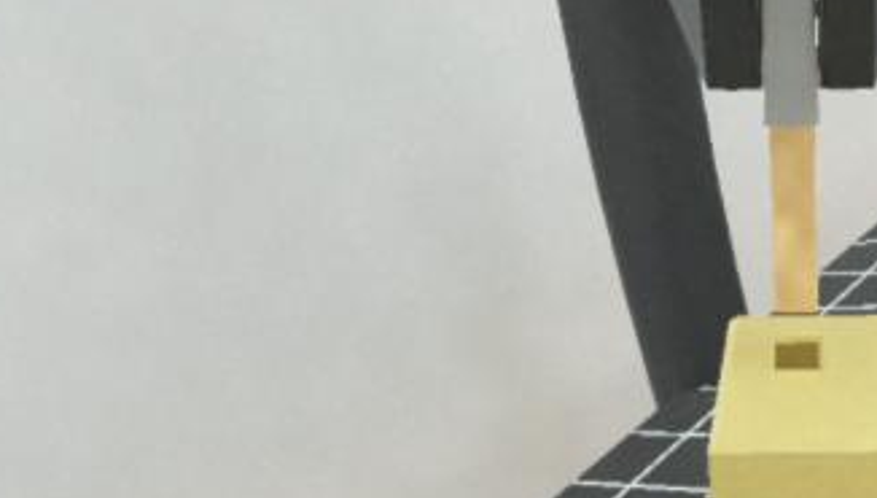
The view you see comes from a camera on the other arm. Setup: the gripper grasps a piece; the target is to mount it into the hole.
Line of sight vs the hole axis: 69°
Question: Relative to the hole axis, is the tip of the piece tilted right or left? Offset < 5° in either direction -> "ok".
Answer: ok
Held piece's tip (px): [796, 304]
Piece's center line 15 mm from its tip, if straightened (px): [792, 131]
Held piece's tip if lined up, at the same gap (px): [795, 304]
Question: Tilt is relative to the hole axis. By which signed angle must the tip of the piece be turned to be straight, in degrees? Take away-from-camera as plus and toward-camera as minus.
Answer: +7°
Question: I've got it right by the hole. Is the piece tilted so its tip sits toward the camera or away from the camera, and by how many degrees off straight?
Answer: Tip toward the camera, 7°
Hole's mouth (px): [796, 353]
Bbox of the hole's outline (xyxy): [771, 338, 819, 368]
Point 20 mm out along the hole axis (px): [790, 127]
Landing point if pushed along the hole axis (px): [797, 352]
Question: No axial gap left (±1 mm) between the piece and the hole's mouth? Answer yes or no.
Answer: No
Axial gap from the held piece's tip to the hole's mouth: 5 mm
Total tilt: 7°
